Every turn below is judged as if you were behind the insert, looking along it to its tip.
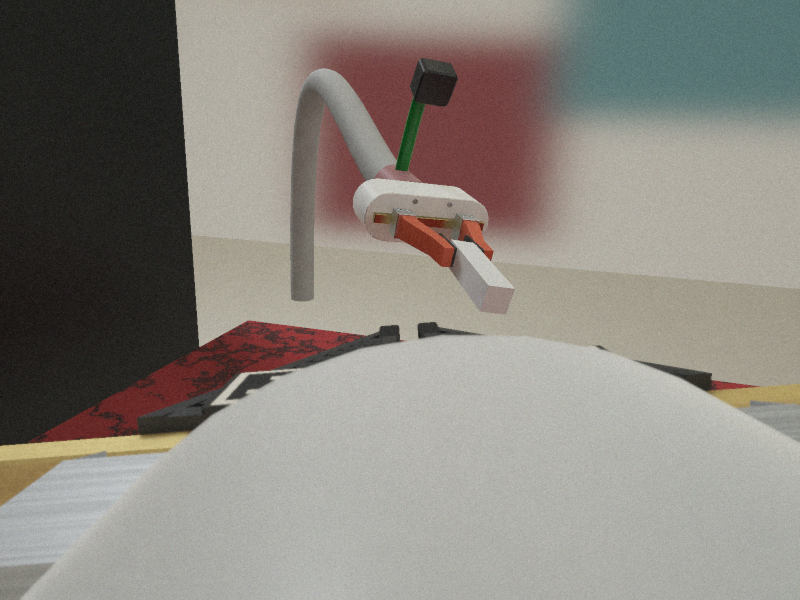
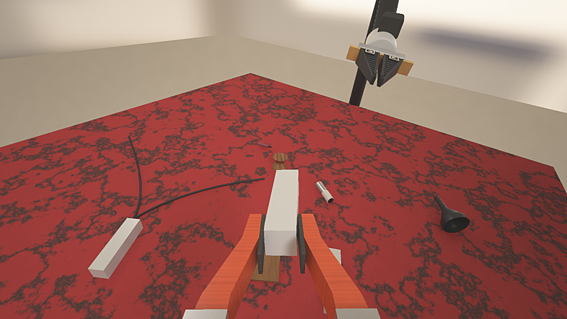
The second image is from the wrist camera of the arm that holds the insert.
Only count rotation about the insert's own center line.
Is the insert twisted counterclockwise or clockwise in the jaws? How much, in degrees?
counterclockwise, 3 deg
